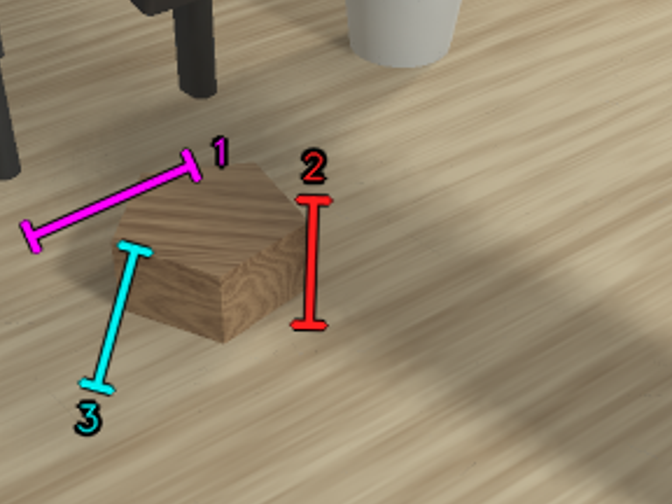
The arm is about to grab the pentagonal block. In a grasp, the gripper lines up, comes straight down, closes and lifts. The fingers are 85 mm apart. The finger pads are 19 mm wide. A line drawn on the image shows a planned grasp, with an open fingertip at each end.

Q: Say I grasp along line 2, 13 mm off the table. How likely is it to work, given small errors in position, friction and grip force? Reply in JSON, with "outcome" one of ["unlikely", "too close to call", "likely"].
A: {"outcome": "unlikely"}
